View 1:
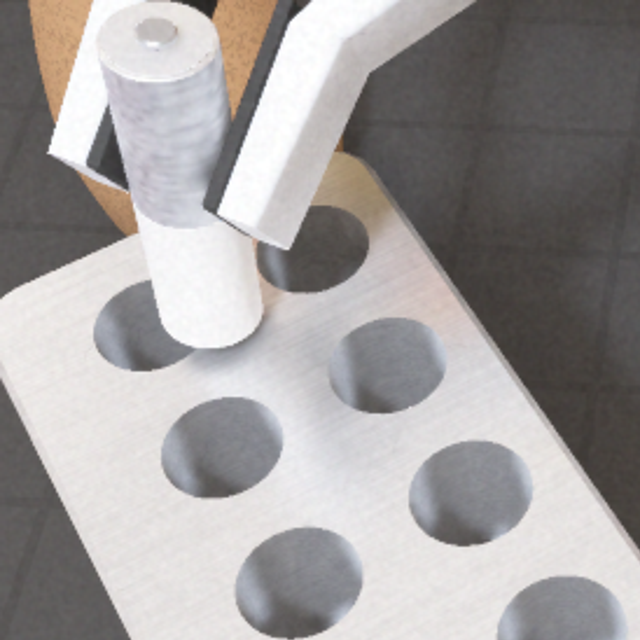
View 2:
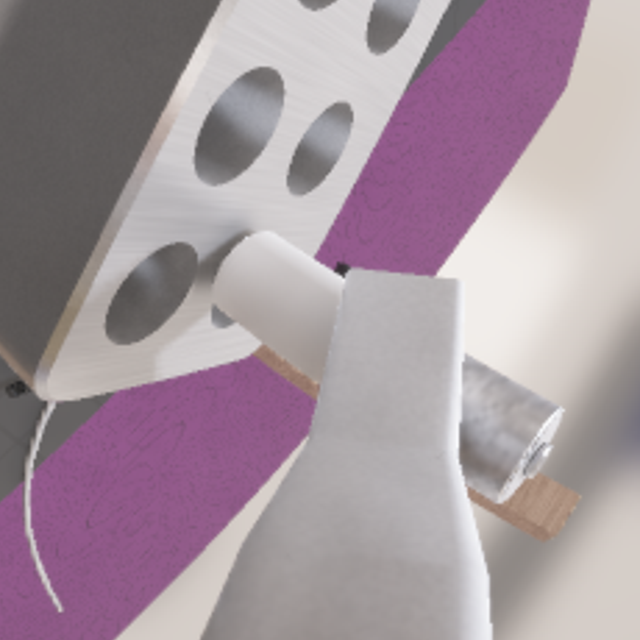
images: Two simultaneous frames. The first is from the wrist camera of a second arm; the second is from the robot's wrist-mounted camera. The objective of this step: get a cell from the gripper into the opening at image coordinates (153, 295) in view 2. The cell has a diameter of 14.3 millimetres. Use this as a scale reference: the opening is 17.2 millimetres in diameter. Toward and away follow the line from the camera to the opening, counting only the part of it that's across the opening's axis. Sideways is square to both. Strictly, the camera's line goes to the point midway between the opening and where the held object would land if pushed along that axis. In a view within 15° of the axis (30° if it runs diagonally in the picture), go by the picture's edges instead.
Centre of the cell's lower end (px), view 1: [212, 311]
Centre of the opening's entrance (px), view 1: [312, 248]
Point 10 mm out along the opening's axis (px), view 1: [294, 203]
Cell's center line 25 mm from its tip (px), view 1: [187, 188]
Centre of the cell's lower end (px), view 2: [246, 271]
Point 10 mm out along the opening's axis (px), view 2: [207, 339]
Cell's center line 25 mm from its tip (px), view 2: [375, 360]
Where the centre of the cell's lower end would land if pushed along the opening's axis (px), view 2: [235, 263]
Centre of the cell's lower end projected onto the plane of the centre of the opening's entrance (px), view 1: [216, 321]

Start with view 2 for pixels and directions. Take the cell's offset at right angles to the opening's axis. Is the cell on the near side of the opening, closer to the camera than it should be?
No

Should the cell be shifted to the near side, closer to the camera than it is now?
Yes

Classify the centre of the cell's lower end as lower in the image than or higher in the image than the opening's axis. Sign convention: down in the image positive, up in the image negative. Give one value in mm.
-11

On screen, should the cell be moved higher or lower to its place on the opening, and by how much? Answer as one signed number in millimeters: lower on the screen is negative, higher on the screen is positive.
-11 mm

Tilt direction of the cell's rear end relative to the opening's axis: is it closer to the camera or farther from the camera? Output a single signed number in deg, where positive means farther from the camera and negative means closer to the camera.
-10

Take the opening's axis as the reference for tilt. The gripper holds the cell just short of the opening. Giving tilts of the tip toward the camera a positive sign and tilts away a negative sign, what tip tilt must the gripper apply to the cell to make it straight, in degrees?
+10°
